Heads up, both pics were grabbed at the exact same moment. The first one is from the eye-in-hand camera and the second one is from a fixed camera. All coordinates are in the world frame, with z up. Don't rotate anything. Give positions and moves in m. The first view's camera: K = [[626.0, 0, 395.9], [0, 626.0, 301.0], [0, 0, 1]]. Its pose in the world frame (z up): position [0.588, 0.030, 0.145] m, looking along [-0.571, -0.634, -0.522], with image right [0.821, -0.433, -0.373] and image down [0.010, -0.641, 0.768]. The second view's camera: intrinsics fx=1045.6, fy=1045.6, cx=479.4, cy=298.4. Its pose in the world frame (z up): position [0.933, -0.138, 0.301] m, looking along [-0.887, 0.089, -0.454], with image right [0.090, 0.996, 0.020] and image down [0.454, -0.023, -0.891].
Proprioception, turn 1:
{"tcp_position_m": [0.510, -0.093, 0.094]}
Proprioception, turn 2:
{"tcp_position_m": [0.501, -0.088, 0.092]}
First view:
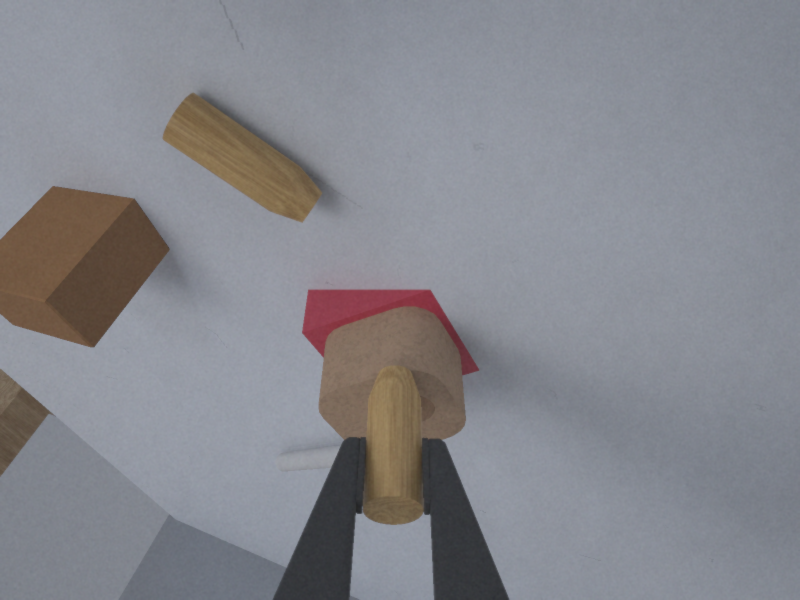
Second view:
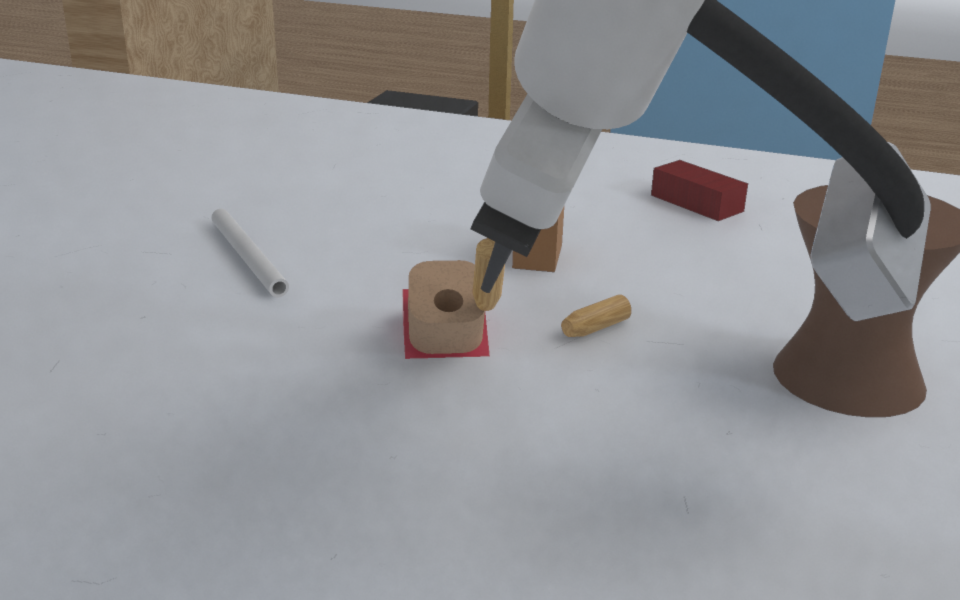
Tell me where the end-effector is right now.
[0.501, -0.088, 0.092]
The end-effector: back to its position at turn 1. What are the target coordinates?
[0.510, -0.093, 0.094]
